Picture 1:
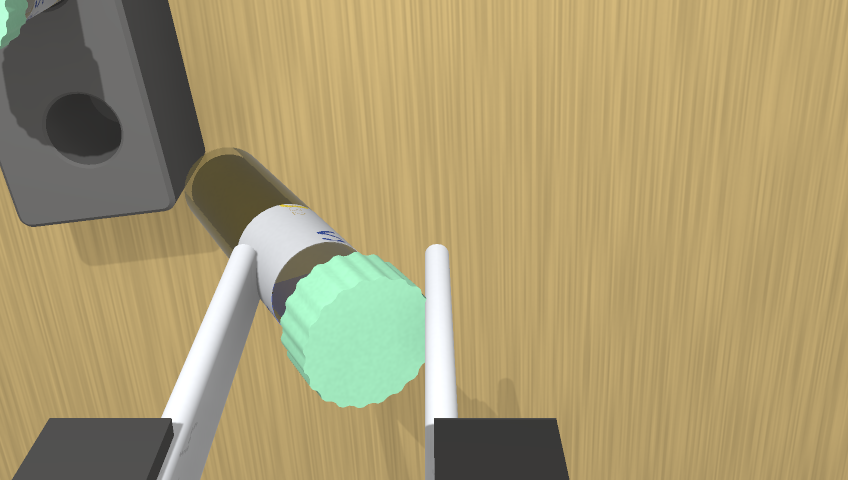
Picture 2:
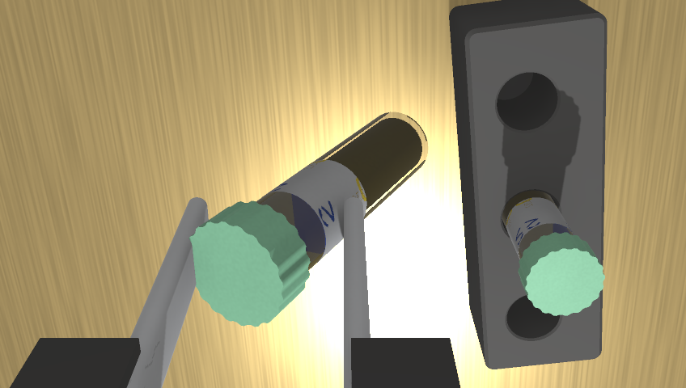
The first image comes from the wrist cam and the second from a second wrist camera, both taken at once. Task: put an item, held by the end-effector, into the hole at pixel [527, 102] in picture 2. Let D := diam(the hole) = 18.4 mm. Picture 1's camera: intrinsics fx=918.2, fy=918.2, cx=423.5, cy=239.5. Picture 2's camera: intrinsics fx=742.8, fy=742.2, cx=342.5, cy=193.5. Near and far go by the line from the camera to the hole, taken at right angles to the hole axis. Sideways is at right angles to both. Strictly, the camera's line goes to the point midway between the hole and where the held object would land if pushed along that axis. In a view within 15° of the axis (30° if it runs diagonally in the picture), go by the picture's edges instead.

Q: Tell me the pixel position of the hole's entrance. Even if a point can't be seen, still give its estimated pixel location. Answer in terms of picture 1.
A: [82, 130]

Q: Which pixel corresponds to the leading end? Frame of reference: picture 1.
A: [224, 185]

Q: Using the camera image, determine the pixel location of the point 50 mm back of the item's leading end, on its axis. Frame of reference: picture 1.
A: [312, 280]

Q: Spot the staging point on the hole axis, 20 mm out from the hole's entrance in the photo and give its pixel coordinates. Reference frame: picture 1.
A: [53, 160]

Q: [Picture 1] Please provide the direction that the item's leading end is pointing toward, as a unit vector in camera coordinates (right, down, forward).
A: [-0.47, -0.37, 0.80]

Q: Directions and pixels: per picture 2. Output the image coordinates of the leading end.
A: [398, 142]

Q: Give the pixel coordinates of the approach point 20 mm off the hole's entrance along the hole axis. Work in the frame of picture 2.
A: [543, 124]

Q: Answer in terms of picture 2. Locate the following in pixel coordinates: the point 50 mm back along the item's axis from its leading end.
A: [298, 222]

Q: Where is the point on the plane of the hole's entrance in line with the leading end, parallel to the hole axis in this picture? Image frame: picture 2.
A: [390, 102]

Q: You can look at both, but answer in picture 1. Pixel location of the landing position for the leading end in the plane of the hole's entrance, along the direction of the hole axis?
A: [251, 130]

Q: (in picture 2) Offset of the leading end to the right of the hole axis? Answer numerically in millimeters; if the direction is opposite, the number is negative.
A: -36.8

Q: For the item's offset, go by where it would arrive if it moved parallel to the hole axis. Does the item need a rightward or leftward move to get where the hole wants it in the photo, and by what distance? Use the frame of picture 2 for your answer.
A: Rightward, 36.8 mm

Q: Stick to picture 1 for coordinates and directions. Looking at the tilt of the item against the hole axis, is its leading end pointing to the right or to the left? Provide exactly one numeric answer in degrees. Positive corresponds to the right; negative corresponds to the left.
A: -28

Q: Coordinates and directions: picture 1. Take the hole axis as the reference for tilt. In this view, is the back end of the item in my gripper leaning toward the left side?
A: No
